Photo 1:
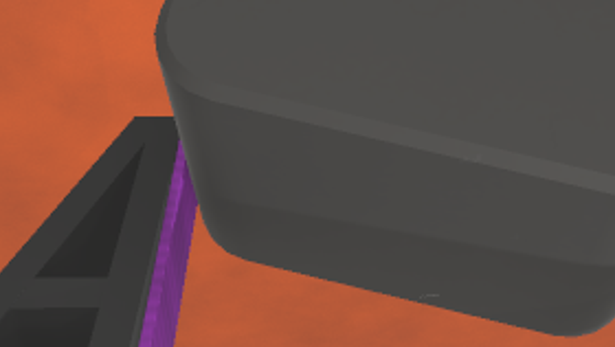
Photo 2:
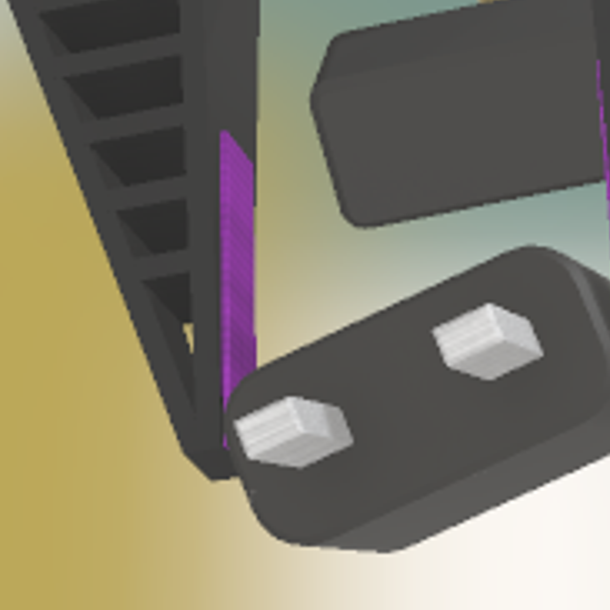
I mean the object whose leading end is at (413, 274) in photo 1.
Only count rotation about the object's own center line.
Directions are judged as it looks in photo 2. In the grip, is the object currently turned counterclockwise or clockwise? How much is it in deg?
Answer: counterclockwise, 15°

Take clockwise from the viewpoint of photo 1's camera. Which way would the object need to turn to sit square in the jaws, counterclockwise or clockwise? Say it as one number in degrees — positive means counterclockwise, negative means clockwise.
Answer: 15

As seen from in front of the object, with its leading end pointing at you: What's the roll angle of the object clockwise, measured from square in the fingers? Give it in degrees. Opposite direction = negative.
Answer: -15
